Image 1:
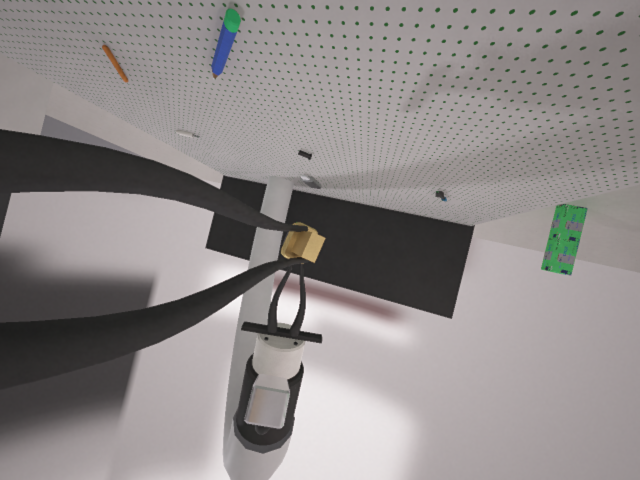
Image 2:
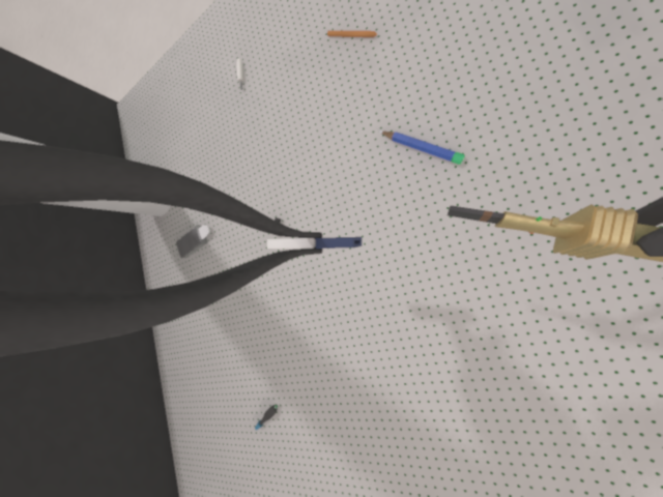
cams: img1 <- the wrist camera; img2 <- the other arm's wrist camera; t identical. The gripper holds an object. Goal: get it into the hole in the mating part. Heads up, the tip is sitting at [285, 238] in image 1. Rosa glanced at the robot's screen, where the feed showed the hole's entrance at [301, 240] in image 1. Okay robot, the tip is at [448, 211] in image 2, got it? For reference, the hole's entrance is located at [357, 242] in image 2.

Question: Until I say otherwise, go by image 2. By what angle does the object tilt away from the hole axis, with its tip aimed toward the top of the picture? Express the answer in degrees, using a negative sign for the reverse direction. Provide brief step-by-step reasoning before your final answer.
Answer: Tip at [448, 211]
50 mm back along its center line: [591, 234]
If it were straight, that would be at [595, 202]
The difference has a component of 32.1 px toward the bottom of the picture
At about 2.66 px/mm, that's 32.1 / 2.66 = 12.1 mm
Its rear end leans asin(12.1 / 50) = 14° that way, so its tip points toward the top of the picture
So: 14

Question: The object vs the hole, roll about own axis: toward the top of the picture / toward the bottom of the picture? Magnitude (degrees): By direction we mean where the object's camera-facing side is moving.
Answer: 15° up

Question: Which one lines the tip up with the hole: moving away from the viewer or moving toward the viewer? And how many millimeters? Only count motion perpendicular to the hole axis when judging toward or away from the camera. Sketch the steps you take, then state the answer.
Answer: Tip at [448, 211], hole at [357, 242]
Gap along the axis ≈ 44.3 mm
Pushed straight in, it lands at [356, 216]
Its miss has a component of 0.6 px toward the viewer
Scale that way ≈ 0.53 px/mm
Offset = 0.6 / 0.53 = 1.1 mm
So: 1.1 mm away

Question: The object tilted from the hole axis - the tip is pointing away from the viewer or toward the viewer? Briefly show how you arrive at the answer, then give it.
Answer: If it were straight, the object would be seen about 94° from end-on
It's seen about 91° from end-on
Its rear end leans 94 - 91 = 3° toward the viewer, so its tip points away from the viewer
So: Away

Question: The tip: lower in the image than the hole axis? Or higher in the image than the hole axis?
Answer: Higher

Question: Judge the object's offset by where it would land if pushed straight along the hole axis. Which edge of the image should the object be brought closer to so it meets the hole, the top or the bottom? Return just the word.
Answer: bottom
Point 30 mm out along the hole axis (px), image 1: [302, 239]
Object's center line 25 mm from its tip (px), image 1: [291, 240]
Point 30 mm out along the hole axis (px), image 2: [415, 241]
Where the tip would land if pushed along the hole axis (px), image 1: [288, 239]

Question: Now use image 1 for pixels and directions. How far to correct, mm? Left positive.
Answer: -13.7 mm

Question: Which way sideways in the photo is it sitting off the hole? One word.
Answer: left
